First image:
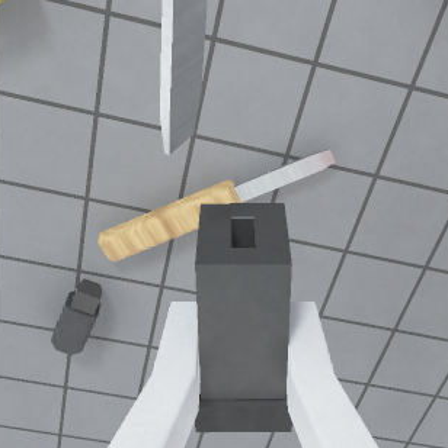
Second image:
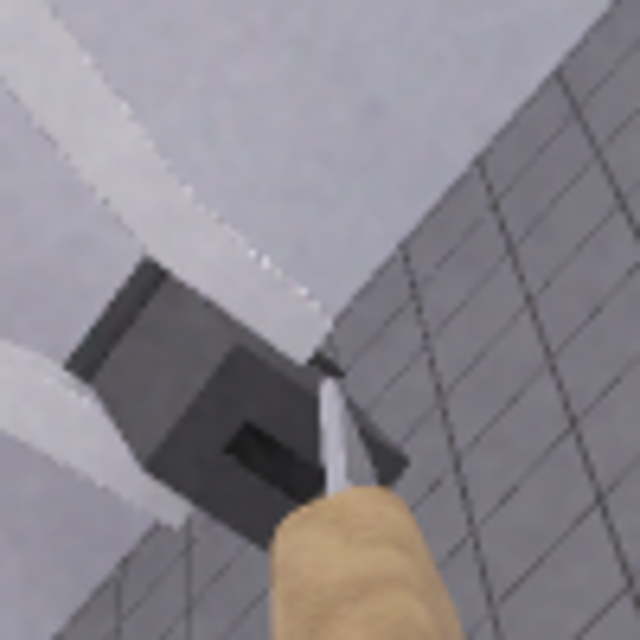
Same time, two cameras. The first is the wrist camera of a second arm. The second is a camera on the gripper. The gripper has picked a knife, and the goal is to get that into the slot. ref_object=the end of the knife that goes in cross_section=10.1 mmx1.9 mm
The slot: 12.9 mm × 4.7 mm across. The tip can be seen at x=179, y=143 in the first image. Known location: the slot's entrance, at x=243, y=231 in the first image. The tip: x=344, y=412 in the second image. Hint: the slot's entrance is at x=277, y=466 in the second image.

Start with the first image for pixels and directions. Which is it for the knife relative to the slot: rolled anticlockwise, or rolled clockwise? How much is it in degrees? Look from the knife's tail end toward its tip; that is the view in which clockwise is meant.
Clockwise, 29°
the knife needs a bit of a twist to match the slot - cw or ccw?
ccw
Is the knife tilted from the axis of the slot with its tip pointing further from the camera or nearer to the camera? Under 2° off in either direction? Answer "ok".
Further
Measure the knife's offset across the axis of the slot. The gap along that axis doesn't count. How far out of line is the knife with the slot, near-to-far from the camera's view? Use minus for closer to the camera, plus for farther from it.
-6.4 mm
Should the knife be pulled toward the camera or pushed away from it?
pushed
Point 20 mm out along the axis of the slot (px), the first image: x=242, y=136
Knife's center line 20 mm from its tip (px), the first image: x=184, y=36
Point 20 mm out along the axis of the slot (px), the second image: x=324, y=527
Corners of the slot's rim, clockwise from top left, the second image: x=247, y=420, x=331, y=479, x=307, y=510, x=222, y=453
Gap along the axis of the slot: 2.13 cm
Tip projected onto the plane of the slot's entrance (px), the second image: x=292, y=355
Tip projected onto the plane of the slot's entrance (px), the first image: x=184, y=248
